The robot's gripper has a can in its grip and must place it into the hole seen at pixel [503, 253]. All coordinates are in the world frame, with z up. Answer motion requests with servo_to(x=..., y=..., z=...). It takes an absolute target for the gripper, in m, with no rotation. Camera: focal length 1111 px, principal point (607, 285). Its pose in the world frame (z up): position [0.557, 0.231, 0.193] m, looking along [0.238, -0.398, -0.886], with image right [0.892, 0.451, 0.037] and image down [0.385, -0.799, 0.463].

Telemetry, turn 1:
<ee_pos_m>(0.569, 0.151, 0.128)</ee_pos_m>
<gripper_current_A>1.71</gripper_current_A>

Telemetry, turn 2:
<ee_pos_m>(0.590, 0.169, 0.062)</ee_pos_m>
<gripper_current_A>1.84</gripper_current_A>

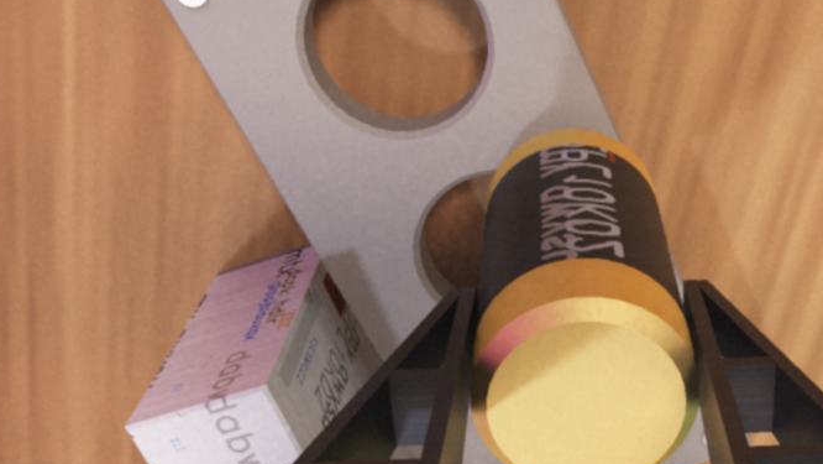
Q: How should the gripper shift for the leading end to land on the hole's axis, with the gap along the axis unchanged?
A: servo_to(x=0.584, y=0.154, z=0.062)
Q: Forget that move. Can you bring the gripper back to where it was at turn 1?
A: servo_to(x=0.569, y=0.151, z=0.128)
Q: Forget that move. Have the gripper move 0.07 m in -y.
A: servo_to(x=0.590, y=0.099, z=0.062)
